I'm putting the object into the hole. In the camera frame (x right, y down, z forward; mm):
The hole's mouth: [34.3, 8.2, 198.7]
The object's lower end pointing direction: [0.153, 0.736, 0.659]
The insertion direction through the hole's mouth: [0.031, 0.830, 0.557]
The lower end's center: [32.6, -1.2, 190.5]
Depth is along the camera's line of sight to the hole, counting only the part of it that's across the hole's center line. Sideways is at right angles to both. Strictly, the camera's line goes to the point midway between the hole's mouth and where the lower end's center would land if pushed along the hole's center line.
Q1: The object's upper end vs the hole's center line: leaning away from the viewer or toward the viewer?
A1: Toward
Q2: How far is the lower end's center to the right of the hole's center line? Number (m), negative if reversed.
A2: -0.0009
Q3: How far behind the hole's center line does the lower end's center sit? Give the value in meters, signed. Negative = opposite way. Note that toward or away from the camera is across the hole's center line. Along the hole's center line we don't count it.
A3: -0.0017
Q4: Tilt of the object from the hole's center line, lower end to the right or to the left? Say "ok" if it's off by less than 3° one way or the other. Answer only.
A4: Right
